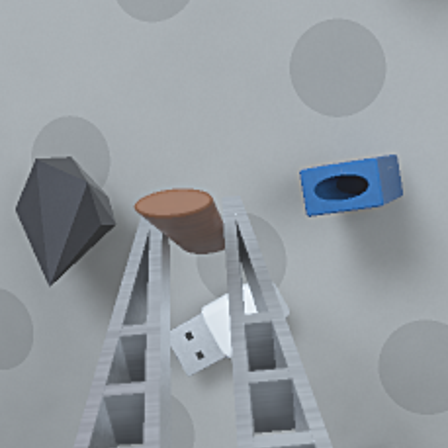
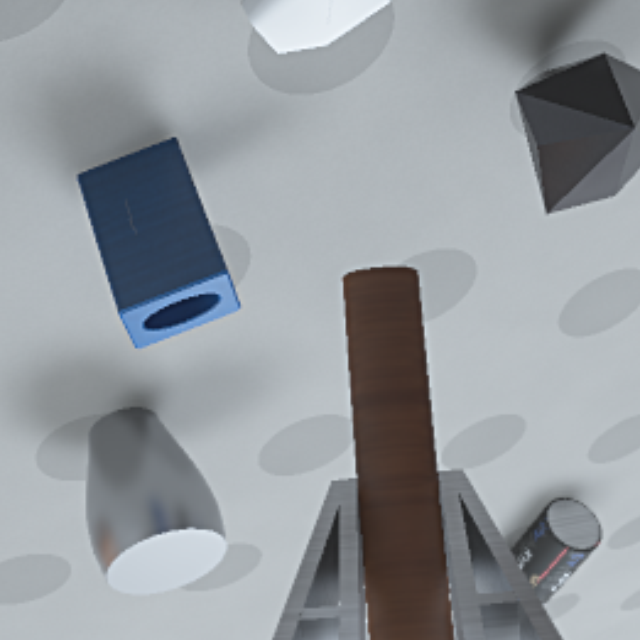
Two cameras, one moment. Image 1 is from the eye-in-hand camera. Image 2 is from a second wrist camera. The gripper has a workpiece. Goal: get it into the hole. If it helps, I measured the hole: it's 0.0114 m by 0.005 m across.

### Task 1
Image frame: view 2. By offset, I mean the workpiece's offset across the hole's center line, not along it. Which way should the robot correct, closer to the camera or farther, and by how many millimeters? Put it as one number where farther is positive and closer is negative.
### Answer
+5.3 mm

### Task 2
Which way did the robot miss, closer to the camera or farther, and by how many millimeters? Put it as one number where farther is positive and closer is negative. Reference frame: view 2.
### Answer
-5.3 mm

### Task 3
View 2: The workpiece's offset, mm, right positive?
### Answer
26.8 mm

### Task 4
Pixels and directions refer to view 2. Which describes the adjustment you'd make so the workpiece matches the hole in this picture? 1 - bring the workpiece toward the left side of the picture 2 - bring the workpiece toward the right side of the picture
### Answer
1

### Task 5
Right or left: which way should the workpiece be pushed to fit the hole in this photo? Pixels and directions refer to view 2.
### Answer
It should be pushed to the left.

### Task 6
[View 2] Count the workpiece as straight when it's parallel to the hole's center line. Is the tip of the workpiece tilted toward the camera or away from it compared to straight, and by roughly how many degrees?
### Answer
Toward the camera, 8°

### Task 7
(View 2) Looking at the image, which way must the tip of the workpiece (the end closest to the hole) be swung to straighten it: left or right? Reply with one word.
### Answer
left
